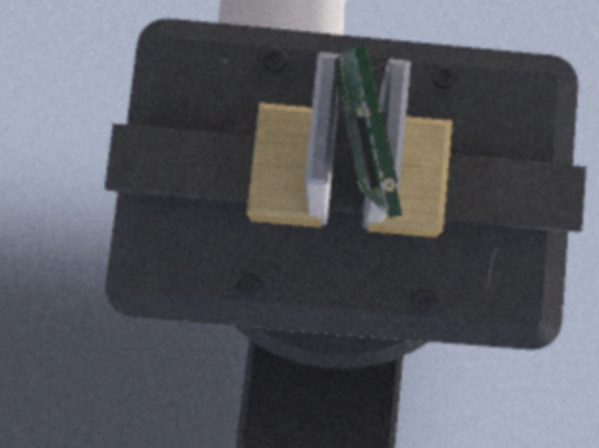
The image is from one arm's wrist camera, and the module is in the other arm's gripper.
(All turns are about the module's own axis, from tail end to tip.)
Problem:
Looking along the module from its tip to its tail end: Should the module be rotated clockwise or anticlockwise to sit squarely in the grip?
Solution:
Clockwise
